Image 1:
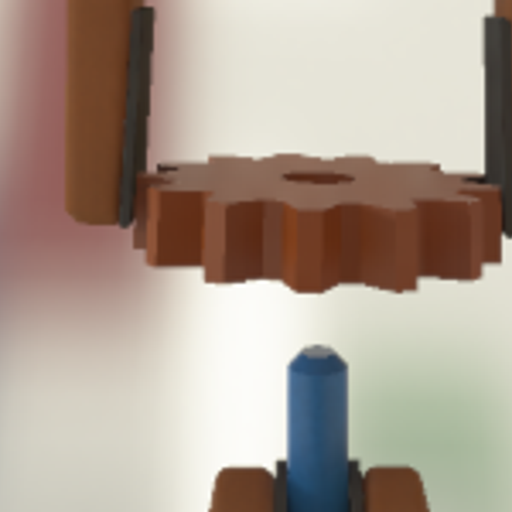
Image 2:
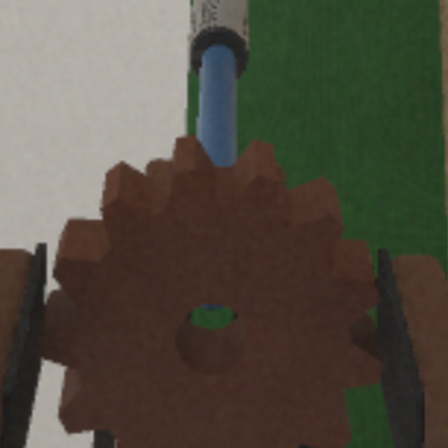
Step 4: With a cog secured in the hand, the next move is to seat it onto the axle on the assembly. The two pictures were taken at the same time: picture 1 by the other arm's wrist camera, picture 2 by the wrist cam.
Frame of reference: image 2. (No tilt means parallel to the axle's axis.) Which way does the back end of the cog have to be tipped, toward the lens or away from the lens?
Away from the lens

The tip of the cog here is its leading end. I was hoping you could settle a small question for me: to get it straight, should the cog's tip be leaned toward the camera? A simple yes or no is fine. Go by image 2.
Yes

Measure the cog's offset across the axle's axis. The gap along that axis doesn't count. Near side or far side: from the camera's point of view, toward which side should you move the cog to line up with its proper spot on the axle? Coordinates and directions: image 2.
Far side

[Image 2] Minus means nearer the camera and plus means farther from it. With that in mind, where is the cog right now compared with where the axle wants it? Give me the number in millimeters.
-6.3 mm

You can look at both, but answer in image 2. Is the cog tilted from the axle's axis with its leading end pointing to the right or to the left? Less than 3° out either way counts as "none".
none
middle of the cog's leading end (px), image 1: (316, 249)
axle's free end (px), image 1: (317, 351)
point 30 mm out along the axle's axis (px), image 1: (316, 47)
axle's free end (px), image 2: (211, 294)
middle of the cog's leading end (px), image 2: (211, 295)
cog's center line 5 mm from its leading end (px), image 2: (212, 325)
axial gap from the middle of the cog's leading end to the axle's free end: 8.2 mm
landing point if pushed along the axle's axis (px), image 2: (213, 248)
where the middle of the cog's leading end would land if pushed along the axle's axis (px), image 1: (317, 331)

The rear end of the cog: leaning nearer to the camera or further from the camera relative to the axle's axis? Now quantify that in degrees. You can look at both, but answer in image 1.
2° further

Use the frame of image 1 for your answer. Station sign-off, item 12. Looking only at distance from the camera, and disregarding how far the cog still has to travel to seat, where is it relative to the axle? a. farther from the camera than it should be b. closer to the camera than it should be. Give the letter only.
a

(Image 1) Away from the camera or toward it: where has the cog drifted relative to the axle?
Away from it
